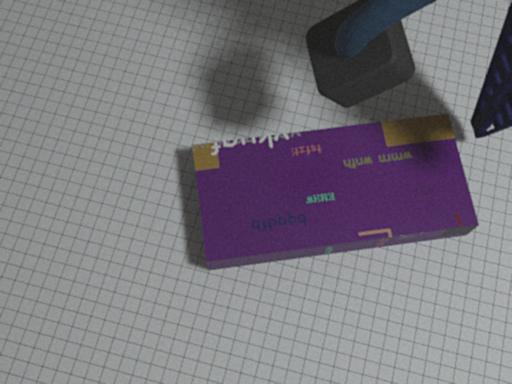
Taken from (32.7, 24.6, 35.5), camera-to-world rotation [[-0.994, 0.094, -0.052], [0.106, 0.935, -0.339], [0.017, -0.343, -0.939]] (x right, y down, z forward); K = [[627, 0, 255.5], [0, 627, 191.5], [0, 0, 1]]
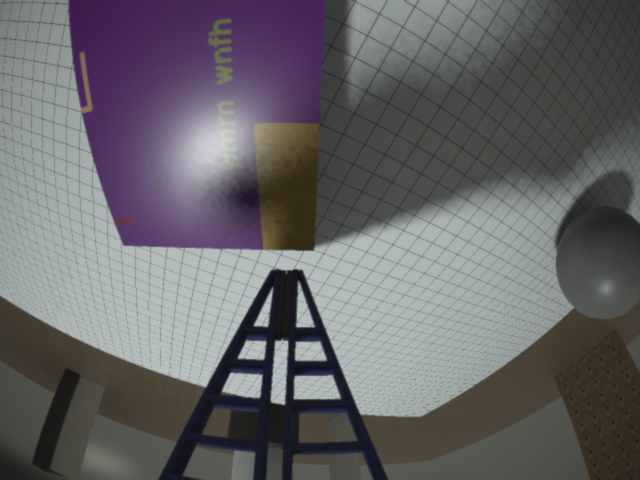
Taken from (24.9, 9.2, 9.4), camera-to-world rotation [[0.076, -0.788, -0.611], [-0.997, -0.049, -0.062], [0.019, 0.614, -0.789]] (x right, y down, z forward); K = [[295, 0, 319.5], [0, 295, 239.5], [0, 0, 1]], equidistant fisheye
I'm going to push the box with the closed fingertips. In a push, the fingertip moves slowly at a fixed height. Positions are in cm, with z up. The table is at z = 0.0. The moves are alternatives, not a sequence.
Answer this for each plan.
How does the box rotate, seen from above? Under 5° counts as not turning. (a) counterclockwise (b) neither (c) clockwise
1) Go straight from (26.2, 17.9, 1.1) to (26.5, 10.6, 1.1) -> b
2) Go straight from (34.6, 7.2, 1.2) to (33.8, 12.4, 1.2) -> a
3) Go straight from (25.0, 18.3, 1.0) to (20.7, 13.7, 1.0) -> a
